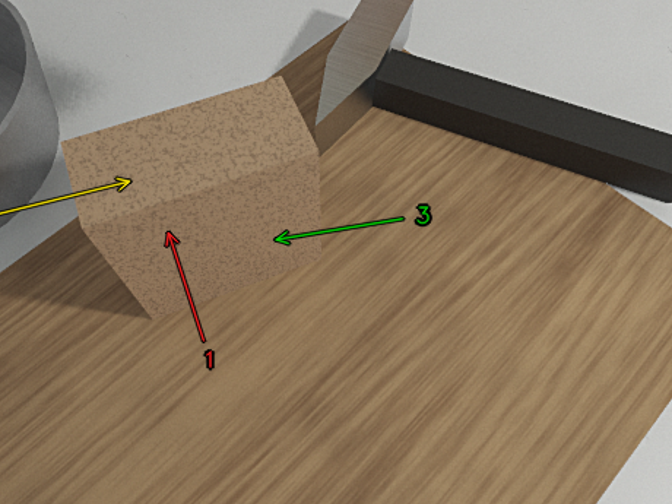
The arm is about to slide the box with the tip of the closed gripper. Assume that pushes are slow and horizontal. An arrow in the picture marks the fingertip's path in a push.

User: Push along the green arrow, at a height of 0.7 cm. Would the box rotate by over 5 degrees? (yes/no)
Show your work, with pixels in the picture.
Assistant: The push goes from [402, 218] to [276, 239].
In the picture, it goes mostly left.
The center of mass is at [210, 209]. Projected to the push's height, it's at [224, 248].
The push's line passes through the center of mass.
Pushing left, through the center of mass, slides it with almost no turn.
Answer: no
